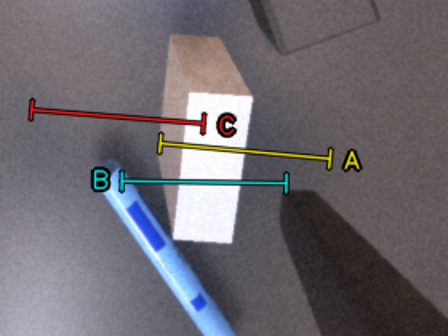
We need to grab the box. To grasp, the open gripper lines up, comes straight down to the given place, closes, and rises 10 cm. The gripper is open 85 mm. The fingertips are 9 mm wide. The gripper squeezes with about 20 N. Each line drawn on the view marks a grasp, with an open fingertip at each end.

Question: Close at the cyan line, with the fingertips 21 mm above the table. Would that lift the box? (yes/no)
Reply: yes
